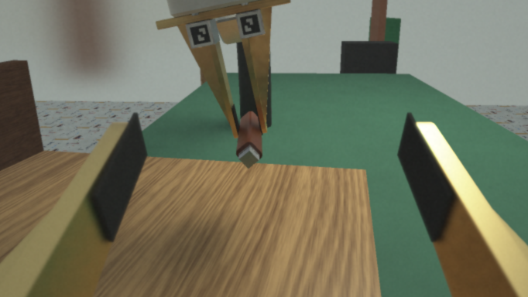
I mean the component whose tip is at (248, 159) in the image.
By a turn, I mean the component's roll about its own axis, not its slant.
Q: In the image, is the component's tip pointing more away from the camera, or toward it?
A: Toward

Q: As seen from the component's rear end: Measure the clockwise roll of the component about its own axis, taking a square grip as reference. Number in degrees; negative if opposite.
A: 29

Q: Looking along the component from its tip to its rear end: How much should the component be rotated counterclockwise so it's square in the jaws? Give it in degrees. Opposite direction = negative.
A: -29

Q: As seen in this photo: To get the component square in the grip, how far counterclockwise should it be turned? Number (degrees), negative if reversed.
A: -29
